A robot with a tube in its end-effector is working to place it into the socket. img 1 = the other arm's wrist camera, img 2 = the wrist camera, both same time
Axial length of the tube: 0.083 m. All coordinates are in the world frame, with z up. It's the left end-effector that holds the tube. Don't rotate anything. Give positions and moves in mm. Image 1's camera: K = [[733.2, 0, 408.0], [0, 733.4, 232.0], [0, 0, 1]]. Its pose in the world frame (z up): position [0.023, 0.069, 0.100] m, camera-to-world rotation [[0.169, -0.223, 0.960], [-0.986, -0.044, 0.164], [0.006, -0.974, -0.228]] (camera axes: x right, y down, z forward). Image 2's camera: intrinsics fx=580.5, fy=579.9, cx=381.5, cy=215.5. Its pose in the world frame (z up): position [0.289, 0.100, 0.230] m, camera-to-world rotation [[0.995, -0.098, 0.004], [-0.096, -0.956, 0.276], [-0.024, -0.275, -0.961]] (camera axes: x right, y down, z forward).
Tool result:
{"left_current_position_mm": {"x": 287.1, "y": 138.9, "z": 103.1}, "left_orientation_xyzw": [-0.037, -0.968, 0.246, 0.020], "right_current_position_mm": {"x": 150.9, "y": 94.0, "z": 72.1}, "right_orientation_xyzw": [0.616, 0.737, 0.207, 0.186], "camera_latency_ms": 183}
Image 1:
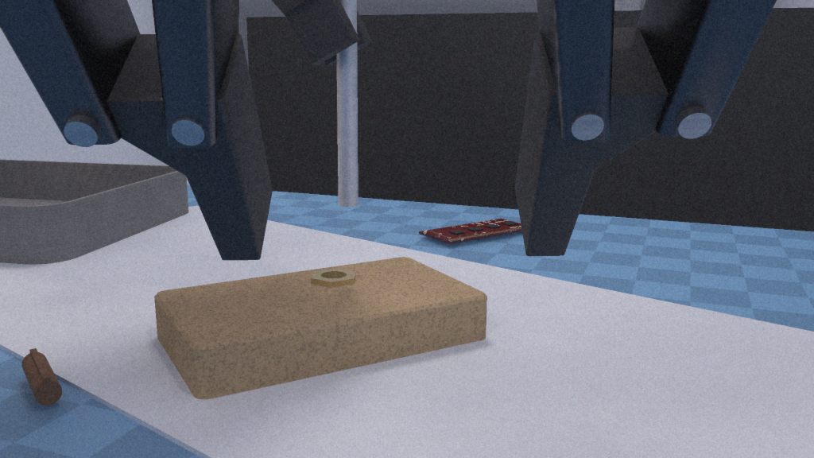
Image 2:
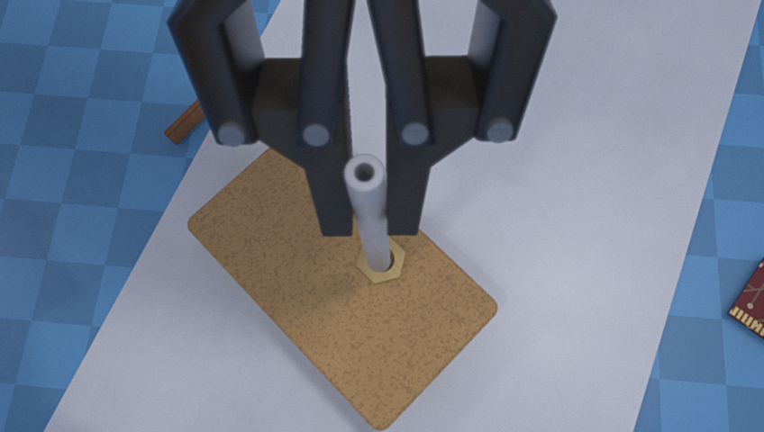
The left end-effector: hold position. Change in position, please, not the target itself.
{"x": 0.0, "y": 0.0, "z": 0.0}
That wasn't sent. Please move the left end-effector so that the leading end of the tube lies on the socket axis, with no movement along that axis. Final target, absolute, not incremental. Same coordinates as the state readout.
{"x": 287.8, "y": 145.3, "z": 103.1}
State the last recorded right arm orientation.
[0.616, 0.737, 0.207, 0.186]
